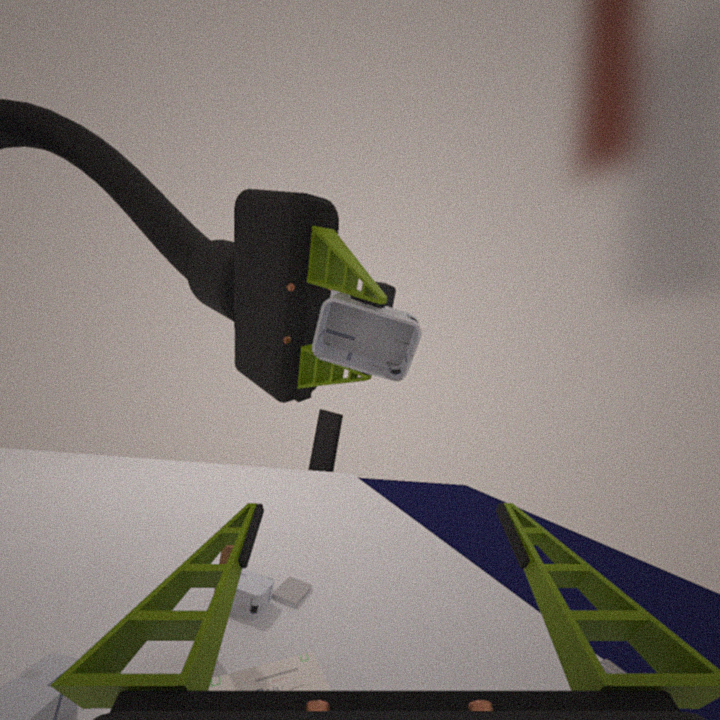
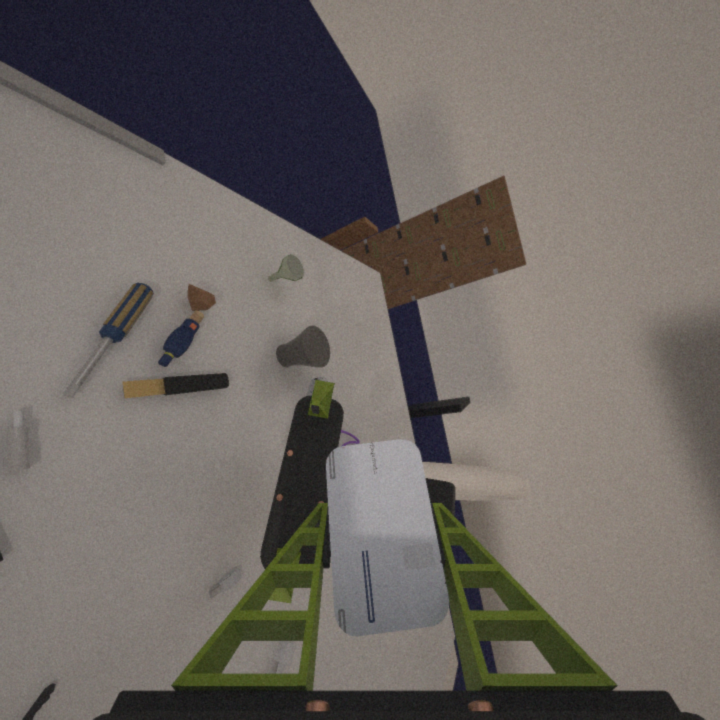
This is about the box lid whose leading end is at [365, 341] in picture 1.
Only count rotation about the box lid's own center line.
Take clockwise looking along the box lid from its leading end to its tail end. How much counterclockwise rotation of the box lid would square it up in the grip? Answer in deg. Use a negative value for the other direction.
6.3
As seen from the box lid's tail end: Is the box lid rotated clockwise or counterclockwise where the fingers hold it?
Counterclockwise
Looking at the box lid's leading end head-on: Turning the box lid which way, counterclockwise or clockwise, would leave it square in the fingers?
Counterclockwise
